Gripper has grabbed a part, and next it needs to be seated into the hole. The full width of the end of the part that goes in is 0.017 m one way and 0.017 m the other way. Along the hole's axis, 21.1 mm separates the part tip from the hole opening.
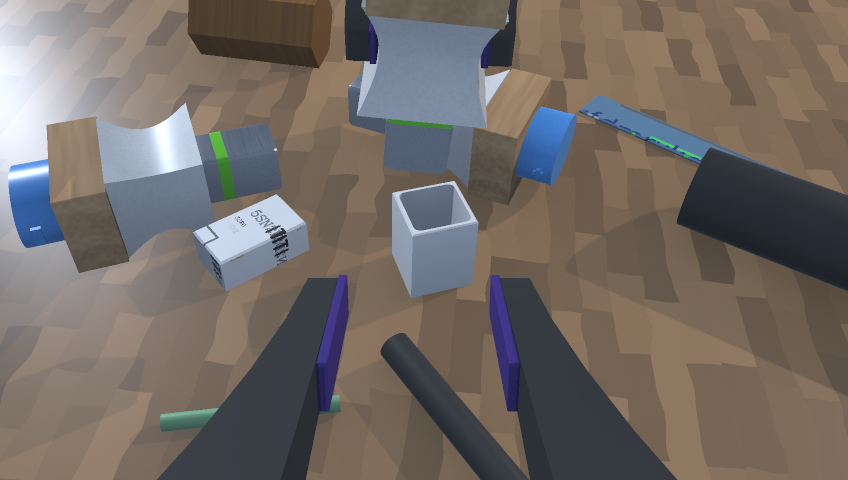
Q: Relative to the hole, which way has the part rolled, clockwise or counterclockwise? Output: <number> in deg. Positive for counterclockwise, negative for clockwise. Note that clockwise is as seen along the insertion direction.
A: -20
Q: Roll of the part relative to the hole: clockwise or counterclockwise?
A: Clockwise
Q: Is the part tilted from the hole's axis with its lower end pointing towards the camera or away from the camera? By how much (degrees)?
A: Away, 4°
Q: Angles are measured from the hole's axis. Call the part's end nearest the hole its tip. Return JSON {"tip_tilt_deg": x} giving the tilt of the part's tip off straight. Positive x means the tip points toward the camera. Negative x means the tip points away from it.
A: {"tip_tilt_deg": -4}
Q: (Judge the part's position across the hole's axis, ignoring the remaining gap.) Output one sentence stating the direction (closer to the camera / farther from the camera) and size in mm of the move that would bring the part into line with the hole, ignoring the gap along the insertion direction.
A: Move it 1.8 mm farther from the camera.
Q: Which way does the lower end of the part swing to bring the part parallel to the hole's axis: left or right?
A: Right
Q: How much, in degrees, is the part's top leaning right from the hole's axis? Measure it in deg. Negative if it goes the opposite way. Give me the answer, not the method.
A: 4
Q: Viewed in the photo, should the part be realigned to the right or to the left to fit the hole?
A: Right
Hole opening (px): (434, 206)
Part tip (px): (415, 151)
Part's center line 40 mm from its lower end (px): (431, 20)
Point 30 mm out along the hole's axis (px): (439, 120)
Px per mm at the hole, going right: 3.4
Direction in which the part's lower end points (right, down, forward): [-0.10, 0.66, 0.74]
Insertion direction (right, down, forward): [-0.03, 0.72, 0.70]
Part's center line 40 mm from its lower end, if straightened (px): (419, 13)
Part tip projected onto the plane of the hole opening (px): (413, 209)
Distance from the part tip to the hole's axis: 0.62 cm
